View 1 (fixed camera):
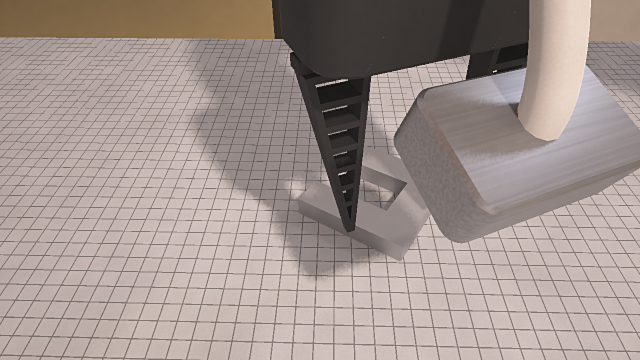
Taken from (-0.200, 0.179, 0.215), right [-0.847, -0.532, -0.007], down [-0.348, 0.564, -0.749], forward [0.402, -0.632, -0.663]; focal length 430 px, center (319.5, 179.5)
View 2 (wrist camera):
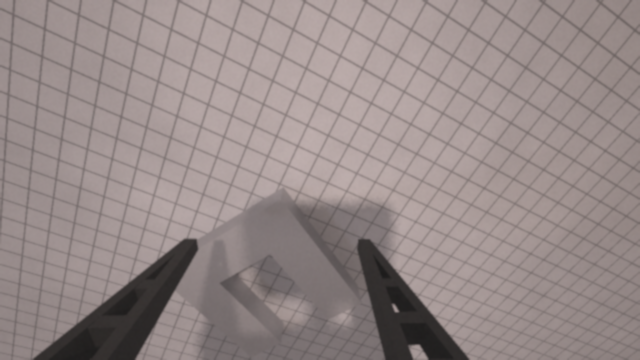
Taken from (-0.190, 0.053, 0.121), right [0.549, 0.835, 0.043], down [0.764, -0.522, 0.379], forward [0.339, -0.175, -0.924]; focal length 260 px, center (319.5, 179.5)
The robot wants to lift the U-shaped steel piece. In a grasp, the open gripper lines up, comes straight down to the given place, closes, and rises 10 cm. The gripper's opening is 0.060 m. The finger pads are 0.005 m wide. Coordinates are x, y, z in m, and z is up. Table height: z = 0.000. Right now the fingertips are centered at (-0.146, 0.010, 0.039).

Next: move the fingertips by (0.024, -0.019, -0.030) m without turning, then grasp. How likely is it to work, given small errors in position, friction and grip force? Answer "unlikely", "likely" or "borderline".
unlikely

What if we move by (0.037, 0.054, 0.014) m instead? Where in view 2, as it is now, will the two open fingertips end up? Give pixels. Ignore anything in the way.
(380, 265) and (551, 265)
